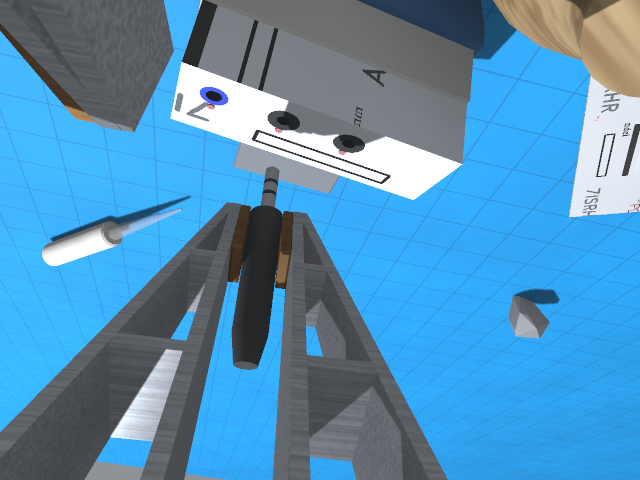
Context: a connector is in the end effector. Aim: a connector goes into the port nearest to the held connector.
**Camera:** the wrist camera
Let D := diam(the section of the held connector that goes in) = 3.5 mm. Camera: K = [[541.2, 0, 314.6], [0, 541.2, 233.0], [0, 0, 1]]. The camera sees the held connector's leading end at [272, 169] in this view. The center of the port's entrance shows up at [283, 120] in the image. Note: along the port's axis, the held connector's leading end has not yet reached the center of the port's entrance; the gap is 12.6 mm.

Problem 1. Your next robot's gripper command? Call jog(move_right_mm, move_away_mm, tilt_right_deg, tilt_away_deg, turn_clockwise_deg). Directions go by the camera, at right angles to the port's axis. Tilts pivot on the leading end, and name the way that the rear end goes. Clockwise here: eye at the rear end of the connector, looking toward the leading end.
jog(-0.1, -3.5, -4, 10, 0)
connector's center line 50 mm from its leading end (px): [246, 358]
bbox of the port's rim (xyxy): [276, 116, 290, 125]
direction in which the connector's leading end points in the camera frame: [0.07, -0.84, 0.53]
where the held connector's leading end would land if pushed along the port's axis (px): [282, 128]
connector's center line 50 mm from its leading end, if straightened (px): [227, 365]
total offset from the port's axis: 3.5 mm
